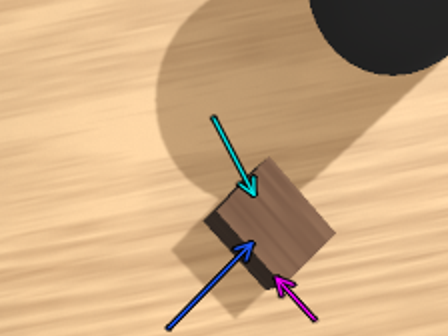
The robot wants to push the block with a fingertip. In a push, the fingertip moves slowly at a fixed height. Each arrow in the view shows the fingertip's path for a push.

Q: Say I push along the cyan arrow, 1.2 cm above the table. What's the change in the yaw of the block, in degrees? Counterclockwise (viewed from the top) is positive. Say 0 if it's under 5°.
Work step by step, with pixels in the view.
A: The push goes from (213, 118) to (254, 194).
In the view, it goes mostly down.
The center of mass is at (267, 227).
The push's line passes through the center of mass.
Pushing down, through the center of mass, slides it with almost no turn.
Answer: 0
